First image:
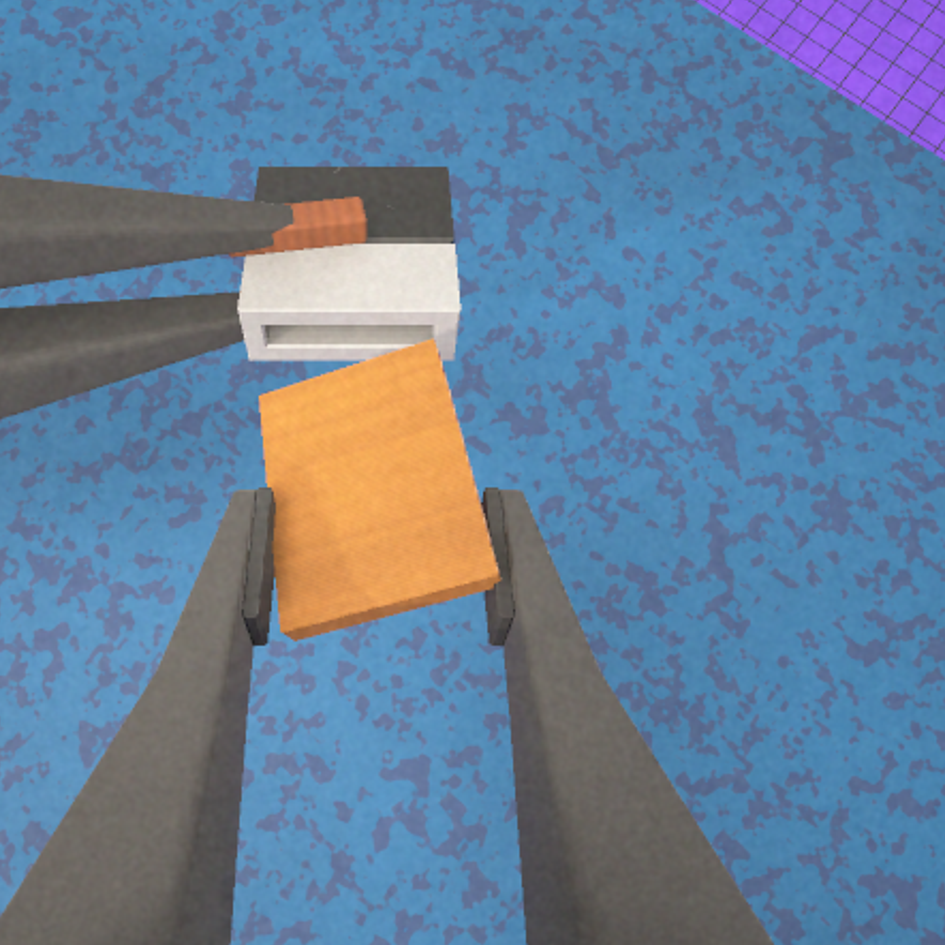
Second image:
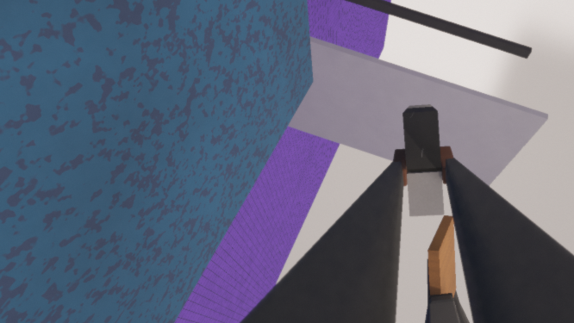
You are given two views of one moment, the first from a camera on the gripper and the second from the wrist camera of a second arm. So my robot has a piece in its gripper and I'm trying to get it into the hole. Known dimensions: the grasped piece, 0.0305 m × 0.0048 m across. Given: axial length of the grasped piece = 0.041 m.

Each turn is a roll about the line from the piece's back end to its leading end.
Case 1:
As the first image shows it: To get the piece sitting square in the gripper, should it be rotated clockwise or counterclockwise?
clockwise
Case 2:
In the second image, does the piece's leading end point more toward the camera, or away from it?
toward
